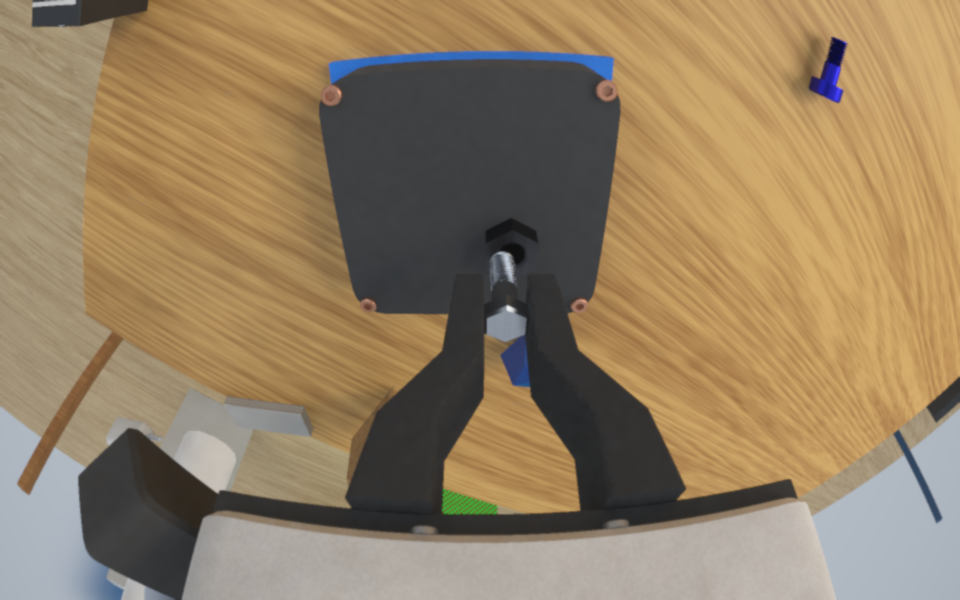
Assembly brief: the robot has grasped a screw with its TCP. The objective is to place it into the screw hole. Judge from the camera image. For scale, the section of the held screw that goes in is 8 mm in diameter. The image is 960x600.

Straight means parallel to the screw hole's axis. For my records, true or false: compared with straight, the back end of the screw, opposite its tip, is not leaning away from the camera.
False

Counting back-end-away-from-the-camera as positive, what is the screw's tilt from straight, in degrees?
3 degrees

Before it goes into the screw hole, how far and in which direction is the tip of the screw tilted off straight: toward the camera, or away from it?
3° toward the camera

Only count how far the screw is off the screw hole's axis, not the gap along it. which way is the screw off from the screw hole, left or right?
left

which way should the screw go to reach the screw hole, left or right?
right
